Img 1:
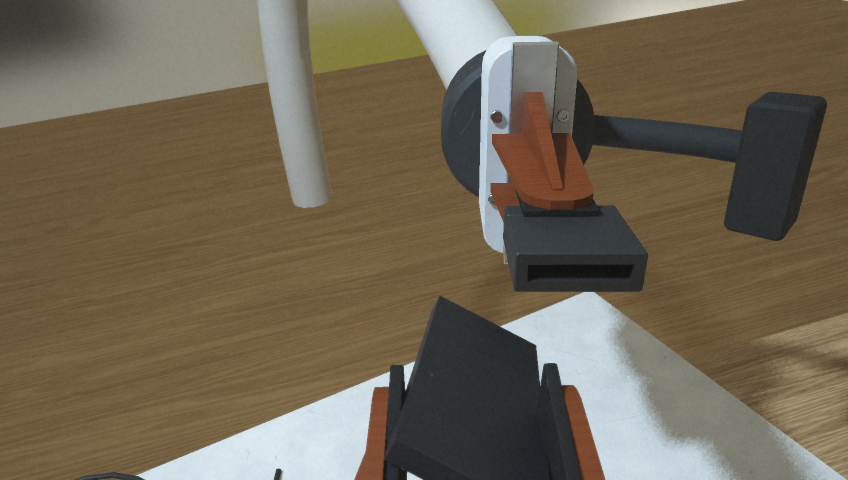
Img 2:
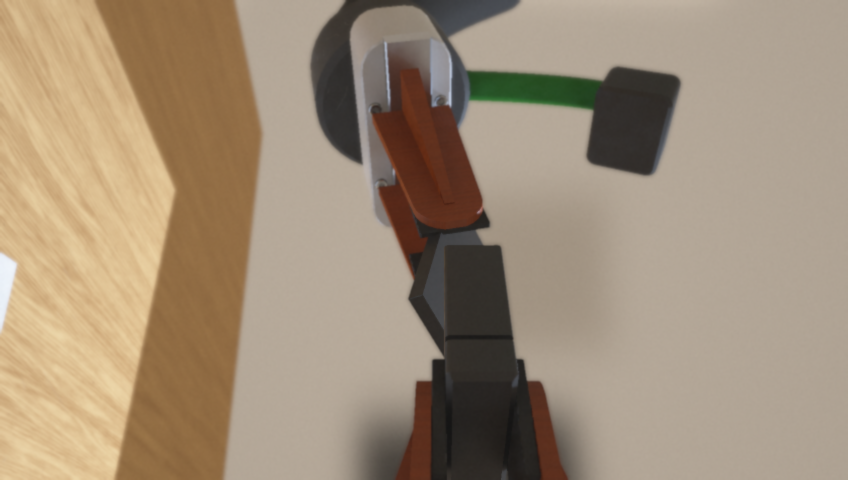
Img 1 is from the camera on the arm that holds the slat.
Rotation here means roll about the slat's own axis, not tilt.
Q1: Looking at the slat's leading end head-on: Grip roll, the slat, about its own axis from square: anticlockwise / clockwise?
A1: Anticlockwise

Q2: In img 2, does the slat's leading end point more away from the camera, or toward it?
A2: Toward

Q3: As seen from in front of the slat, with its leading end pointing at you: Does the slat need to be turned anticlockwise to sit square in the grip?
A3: No

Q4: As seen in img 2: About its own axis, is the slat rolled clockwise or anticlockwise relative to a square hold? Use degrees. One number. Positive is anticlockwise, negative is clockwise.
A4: 27

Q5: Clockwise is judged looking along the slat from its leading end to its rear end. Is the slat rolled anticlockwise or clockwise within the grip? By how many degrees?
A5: Anticlockwise, 27 degrees
